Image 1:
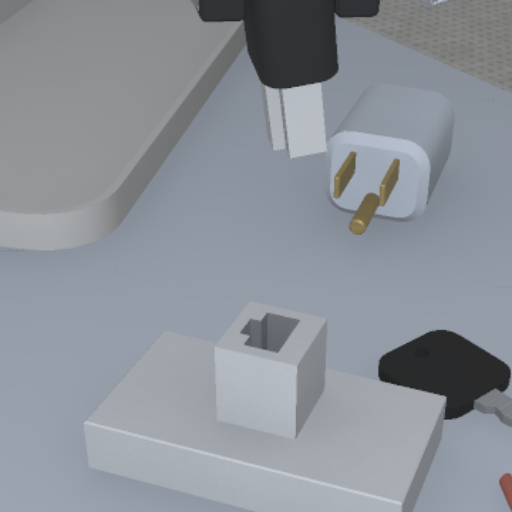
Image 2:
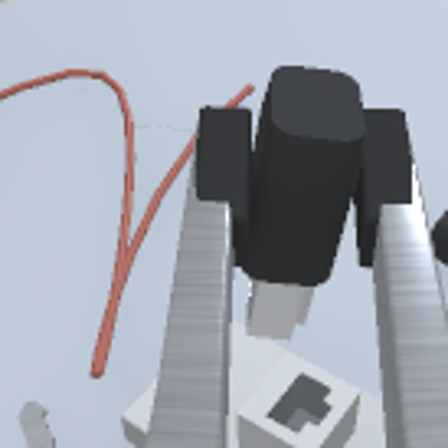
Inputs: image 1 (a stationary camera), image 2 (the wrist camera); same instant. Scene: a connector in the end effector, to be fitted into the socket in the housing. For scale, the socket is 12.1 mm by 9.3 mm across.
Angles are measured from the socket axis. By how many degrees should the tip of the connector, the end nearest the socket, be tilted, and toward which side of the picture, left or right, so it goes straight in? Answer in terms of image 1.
6° to the left

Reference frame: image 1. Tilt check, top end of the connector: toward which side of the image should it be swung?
Right

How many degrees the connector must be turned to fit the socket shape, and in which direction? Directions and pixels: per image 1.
34° clockwise

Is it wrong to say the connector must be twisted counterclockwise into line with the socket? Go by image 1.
Yes

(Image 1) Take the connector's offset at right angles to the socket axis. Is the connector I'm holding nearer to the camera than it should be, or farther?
It's farther than it should be.

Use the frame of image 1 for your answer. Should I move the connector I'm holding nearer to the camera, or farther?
I should move it nearer.

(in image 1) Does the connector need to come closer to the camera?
Yes.

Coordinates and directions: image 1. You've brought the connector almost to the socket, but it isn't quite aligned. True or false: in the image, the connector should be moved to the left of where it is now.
True

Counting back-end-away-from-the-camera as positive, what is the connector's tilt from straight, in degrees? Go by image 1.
-9 degrees

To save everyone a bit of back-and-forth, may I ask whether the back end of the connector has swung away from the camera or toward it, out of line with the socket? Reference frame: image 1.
Toward
